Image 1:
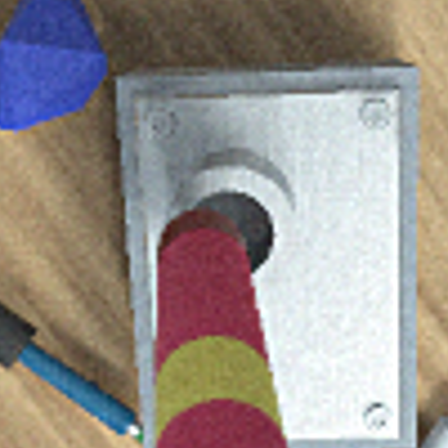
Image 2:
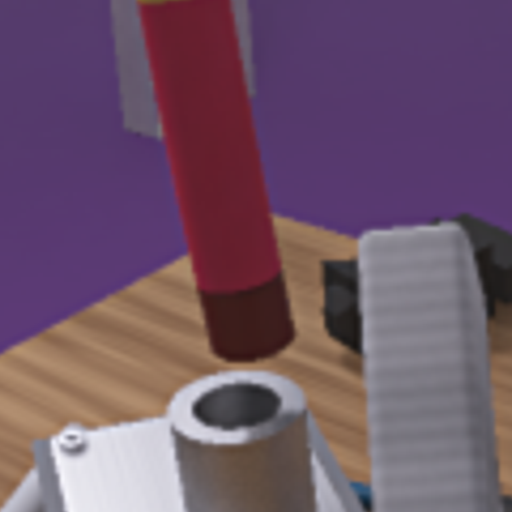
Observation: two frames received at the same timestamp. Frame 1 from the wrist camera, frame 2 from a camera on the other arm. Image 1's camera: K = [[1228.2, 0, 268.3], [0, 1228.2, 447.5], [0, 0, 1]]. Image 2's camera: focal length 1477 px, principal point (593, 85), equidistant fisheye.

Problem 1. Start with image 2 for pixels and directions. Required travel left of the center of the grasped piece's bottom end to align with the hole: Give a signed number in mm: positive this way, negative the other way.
4.8
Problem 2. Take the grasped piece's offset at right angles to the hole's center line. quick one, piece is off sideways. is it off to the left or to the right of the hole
to the right
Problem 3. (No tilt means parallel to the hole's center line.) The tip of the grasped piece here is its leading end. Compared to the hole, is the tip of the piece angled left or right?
Right.
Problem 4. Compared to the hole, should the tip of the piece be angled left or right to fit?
Left.
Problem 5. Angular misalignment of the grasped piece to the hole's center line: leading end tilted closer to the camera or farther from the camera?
Closer
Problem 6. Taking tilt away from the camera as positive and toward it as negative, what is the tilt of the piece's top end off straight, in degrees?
+5.1°
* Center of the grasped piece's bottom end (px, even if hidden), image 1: (201, 250)
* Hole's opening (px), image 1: (230, 235)
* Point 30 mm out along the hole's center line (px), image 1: (224, 266)
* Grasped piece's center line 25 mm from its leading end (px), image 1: (205, 293)
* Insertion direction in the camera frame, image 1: [0.00, -0.34, 0.94]
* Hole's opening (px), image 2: (236, 405)
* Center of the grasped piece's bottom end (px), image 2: (254, 345)
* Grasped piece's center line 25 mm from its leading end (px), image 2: (227, 221)
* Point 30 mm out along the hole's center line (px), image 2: (218, 263)
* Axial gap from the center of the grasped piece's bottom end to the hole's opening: 11.6 mm
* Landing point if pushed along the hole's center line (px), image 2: (261, 399)
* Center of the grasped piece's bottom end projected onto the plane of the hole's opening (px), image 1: (204, 239)
